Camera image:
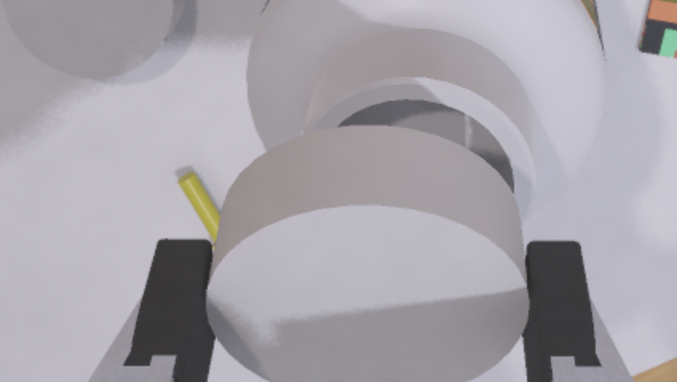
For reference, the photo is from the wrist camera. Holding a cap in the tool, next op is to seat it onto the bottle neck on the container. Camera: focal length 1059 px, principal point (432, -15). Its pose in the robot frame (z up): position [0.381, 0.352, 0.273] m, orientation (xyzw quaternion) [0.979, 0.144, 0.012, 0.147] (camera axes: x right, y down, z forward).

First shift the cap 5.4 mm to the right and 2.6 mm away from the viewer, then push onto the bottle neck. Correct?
Not yet. Tilt the cap's tail end 6° to the left and 11° toward the viewer, pivoting on its leading end. Then make that move, and push it straight on.
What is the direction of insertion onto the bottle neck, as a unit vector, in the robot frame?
[0.00, 0.16, -0.99]
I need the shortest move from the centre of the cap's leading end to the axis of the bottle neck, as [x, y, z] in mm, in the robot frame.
[5.7, -1.8, -0.3]
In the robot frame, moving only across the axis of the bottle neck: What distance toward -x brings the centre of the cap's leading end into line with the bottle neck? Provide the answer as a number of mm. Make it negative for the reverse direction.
-5.7
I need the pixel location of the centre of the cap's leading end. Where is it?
(371, 230)
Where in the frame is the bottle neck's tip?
(413, 185)
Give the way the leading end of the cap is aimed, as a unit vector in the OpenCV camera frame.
[-0.02, -0.61, 0.79]
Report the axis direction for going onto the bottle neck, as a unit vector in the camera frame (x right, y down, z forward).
[0.06, -0.43, 0.90]
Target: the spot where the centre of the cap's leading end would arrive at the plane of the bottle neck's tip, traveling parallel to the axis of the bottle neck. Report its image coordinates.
(382, 167)
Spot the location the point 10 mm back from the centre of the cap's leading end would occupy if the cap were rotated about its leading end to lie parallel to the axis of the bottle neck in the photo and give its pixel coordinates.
(363, 275)
